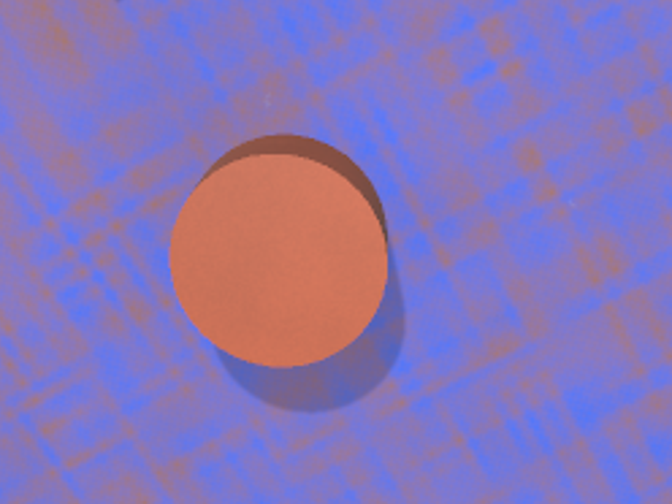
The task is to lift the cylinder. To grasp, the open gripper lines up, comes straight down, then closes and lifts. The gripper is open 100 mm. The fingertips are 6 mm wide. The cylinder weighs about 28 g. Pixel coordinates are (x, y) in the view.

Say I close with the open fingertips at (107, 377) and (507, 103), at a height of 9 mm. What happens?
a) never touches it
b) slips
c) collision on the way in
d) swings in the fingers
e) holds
e
